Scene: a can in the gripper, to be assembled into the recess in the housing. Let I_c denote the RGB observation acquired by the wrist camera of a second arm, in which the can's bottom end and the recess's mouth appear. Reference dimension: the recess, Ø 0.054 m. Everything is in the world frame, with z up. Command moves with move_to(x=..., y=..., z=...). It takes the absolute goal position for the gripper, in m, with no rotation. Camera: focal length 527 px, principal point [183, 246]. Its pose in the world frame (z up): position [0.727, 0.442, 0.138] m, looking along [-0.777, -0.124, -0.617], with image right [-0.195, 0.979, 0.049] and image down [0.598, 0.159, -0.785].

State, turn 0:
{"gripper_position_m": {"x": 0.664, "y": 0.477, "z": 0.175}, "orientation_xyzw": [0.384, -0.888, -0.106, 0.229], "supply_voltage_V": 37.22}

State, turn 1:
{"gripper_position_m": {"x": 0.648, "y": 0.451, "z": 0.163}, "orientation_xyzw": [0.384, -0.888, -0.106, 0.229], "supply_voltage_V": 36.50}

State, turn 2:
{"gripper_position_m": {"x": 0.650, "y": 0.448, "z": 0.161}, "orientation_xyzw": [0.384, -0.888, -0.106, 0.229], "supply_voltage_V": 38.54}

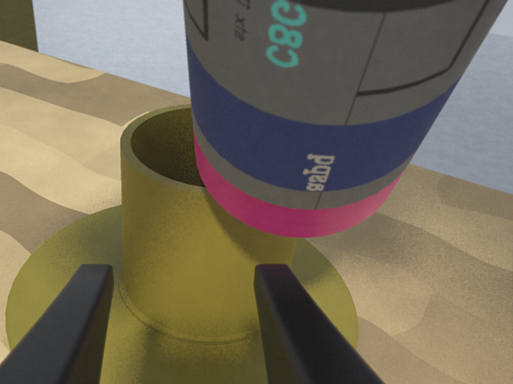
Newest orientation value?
[0.384, -0.888, -0.106, 0.229]
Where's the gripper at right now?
{"x": 0.650, "y": 0.448, "z": 0.161}
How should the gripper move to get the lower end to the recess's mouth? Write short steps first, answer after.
Now at {"x": 0.650, "y": 0.448, "z": 0.161}
Move by {"x": -0.024, "y": -0.022, "z": -0.013}
x: 0.650 - 0.024 = 0.626
y: 0.448 - 0.022 = 0.426
z: 0.161 - 0.013 = 0.148
So: move_to(x=0.626, y=0.426, z=0.148)
